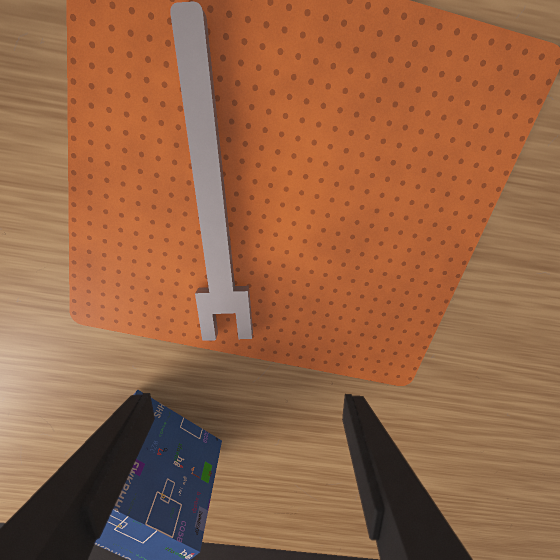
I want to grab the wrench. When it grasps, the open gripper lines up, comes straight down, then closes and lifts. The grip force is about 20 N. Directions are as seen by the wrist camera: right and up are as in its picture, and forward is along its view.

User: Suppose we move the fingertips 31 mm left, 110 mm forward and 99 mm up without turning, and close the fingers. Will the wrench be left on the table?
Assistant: No.

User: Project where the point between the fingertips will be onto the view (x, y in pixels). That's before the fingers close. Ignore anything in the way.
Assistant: [217, 192]
